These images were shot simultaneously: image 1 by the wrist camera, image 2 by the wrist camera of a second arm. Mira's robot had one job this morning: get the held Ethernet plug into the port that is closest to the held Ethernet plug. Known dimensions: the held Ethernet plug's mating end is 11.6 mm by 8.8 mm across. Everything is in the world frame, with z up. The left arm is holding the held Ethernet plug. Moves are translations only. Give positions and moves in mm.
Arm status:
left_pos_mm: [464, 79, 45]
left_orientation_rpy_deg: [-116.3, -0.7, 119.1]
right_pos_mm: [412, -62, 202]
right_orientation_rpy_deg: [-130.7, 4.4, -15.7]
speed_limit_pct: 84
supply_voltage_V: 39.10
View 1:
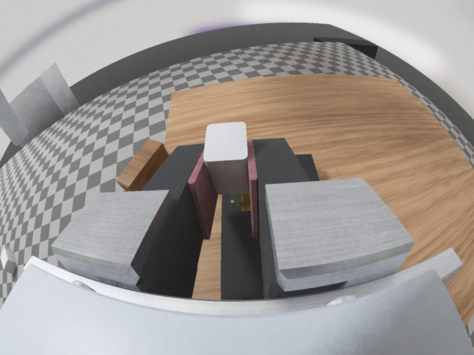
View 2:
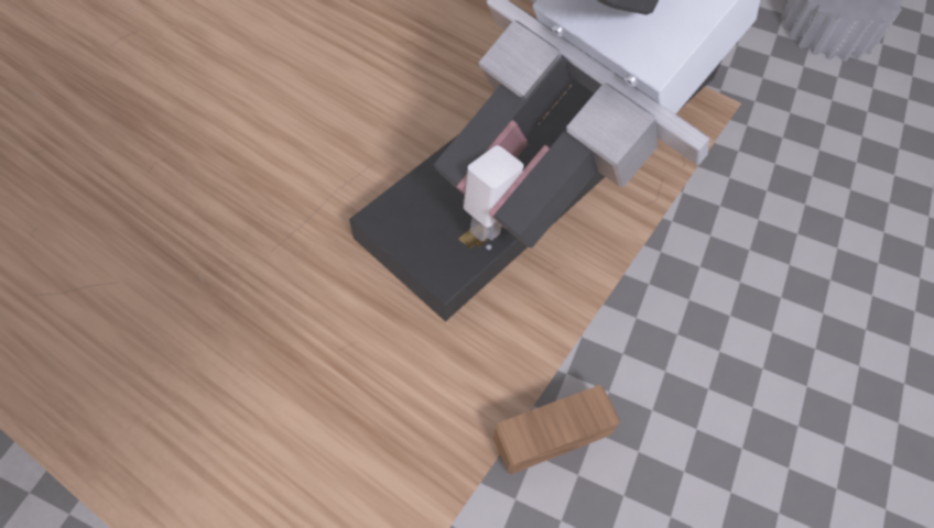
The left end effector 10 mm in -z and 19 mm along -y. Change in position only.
[0, -19, -10]
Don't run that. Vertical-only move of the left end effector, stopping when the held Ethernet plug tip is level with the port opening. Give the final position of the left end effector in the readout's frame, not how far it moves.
[464, 79, 34]
